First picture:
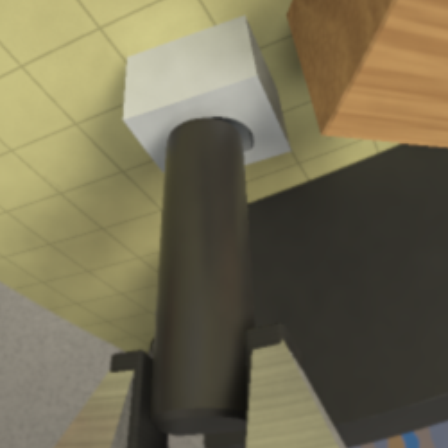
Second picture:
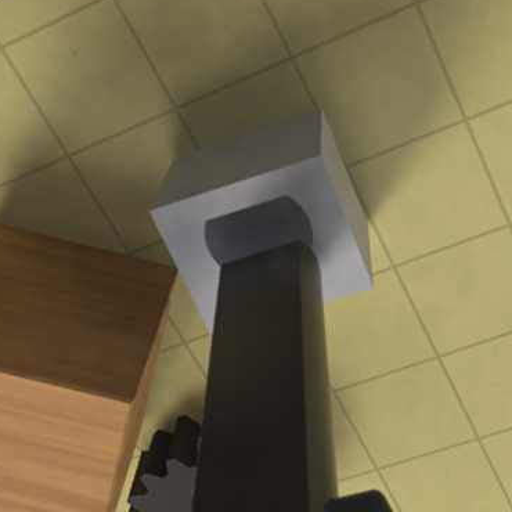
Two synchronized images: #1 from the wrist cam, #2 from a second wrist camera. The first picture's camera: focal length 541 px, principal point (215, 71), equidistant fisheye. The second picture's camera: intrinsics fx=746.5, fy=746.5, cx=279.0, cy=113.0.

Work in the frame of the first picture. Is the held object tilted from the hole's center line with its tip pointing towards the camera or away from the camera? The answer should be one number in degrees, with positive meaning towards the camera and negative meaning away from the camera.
-4
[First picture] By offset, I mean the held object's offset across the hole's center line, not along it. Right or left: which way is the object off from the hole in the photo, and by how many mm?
Left, 2 mm
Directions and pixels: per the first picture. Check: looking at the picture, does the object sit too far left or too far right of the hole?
Too far left
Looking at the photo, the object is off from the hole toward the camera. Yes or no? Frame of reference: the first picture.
Yes
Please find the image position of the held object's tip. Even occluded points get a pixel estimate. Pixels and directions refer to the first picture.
(204, 142)
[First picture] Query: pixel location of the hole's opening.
(214, 144)
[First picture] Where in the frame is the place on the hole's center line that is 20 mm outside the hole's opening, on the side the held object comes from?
(220, 205)
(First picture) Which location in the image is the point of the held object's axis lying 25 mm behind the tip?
(204, 221)
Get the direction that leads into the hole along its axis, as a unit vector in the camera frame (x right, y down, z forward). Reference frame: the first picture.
[-0.07, -0.66, 0.75]
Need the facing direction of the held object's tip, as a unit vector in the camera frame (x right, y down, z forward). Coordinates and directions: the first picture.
[-0.01, -0.62, 0.79]
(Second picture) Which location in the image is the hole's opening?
(258, 235)
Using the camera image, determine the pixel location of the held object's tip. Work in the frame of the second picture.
(270, 270)
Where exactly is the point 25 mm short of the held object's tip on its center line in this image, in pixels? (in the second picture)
(268, 363)
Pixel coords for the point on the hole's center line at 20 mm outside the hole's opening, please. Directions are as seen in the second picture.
(247, 295)
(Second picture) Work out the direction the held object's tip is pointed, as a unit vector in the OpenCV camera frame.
[0.00, -0.42, 0.91]
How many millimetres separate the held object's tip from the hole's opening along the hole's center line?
4 mm
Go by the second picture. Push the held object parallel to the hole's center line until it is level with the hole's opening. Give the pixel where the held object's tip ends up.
(271, 260)
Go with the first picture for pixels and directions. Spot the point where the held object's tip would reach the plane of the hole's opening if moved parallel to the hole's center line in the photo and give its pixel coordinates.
(204, 131)
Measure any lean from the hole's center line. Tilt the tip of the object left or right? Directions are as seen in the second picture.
Right
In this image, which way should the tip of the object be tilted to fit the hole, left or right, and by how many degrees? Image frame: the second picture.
Right, 4 degrees
